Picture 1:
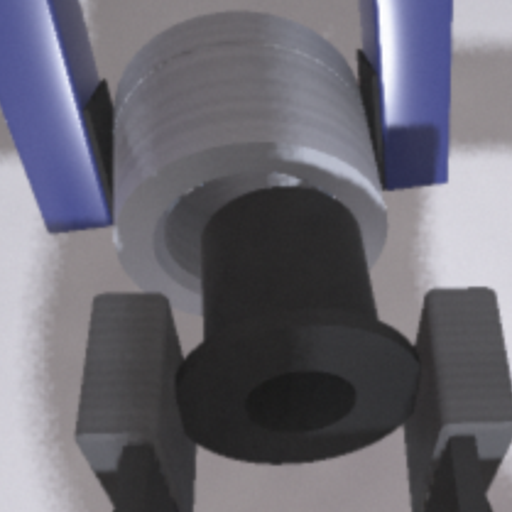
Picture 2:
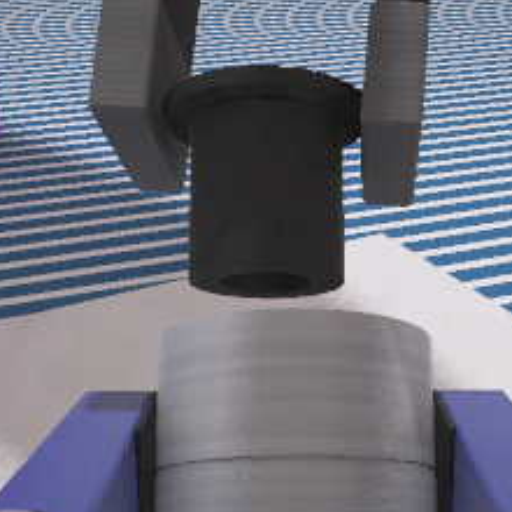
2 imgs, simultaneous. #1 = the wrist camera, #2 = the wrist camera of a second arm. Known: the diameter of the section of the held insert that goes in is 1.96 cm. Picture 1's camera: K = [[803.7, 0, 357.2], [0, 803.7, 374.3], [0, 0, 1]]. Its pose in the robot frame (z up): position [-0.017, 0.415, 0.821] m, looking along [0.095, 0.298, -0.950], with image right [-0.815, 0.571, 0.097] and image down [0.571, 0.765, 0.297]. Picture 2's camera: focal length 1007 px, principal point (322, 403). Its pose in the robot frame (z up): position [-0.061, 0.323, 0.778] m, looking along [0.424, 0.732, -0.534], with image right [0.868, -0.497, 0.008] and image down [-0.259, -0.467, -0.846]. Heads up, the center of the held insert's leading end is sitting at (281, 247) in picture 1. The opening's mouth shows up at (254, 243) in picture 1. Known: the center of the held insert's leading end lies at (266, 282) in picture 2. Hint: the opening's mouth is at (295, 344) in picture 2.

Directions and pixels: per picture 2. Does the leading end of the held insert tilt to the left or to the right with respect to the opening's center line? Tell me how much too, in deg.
Left, 0.2°

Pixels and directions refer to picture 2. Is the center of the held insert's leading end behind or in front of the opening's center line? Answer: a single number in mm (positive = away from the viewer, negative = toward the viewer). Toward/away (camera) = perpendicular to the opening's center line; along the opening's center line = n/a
-6.4

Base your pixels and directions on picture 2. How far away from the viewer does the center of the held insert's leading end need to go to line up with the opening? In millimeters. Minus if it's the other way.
6.4

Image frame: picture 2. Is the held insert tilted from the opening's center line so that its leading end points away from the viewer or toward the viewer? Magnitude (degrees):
Away, 4.6°

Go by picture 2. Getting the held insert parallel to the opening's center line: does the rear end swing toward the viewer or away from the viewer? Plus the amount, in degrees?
Away, 4.6°

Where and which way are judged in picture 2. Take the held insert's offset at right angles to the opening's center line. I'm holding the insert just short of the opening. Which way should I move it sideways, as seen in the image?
Right.

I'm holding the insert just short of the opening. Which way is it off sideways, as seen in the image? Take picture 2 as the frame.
Left.
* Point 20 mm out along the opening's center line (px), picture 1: (269, 373)
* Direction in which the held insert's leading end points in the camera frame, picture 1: [-0.14, -0.82, 0.56]
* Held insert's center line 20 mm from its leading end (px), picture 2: (266, 129)
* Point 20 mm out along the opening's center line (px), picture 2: (294, 200)
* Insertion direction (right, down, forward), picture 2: [0.01, 0.98, -0.18]
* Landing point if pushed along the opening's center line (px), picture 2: (266, 332)
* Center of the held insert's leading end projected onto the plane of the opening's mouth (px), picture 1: (276, 207)
